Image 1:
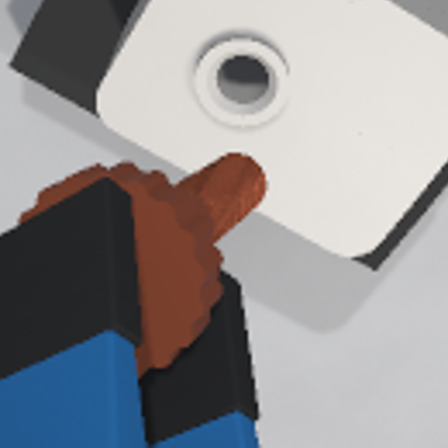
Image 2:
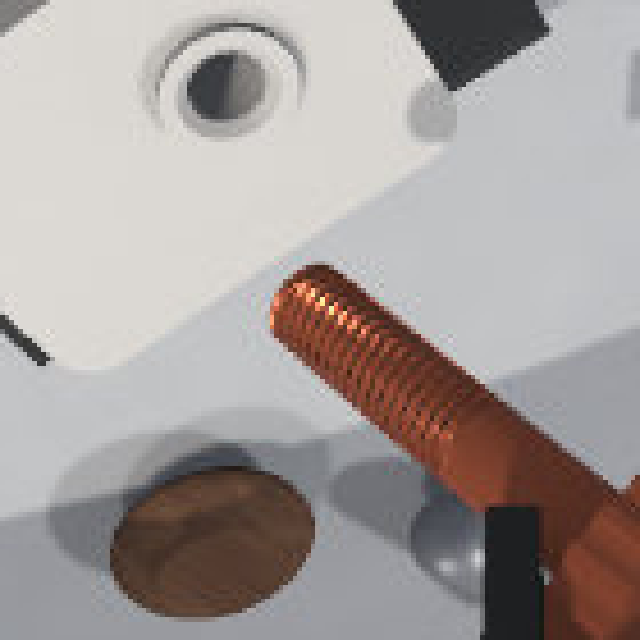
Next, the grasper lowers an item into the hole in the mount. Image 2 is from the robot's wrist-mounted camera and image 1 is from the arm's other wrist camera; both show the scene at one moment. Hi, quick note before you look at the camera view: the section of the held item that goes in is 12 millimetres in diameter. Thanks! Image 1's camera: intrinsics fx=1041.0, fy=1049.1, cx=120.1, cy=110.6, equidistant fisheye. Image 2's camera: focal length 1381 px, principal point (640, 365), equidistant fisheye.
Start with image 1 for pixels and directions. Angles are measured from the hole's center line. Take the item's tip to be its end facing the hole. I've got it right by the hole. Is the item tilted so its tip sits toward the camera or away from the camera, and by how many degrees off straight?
Tip away from the camera, 17°

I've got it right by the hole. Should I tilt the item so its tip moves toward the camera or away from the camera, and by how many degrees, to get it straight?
Tip toward the camera, 17°

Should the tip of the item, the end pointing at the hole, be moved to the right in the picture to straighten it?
No

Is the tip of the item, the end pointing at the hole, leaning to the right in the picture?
Yes

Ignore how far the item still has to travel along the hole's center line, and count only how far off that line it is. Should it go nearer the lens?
No

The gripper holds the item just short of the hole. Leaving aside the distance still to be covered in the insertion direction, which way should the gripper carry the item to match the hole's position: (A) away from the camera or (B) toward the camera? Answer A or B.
A
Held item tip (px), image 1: (237, 182)
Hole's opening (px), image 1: (242, 83)
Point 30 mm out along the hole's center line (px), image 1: (231, 148)
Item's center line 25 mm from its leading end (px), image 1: (196, 212)
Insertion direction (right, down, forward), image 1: [0.17, -0.46, 0.87]
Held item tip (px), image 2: (303, 302)
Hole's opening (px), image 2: (229, 93)
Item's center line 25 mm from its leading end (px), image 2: (432, 408)
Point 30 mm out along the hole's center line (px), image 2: (272, 210)
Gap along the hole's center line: 46 mm
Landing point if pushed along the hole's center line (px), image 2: (231, 110)
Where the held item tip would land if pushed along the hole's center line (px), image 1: (252, 77)

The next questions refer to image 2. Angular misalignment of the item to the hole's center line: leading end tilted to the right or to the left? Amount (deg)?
22 degrees left

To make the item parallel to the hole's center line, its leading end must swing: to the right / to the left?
Right
